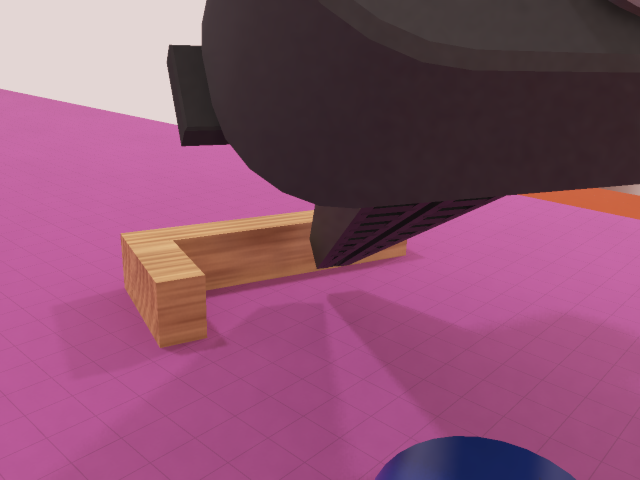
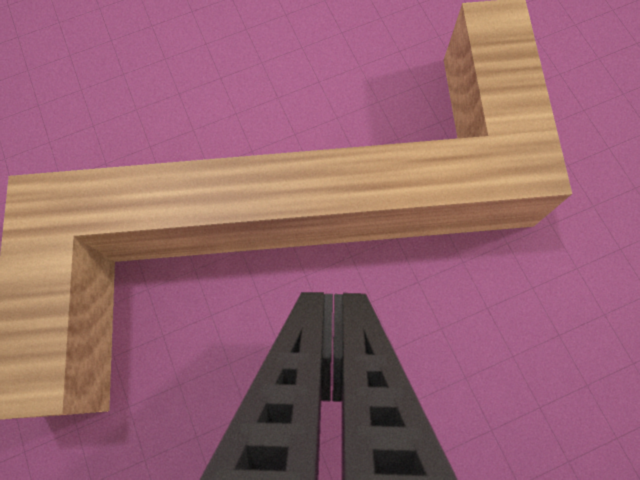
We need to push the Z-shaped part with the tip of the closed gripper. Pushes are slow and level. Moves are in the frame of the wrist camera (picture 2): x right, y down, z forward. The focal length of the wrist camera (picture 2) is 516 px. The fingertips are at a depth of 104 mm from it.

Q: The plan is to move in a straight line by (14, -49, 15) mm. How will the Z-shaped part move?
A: It slides, and turns counterclockwise by about 20° (seen from above).

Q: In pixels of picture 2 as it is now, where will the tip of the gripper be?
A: (393, 91)

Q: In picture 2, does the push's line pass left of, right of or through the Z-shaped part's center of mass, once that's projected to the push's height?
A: Right of it

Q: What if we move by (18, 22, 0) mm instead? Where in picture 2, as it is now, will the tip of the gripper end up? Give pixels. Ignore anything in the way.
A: (424, 425)

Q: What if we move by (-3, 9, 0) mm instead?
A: (316, 359)
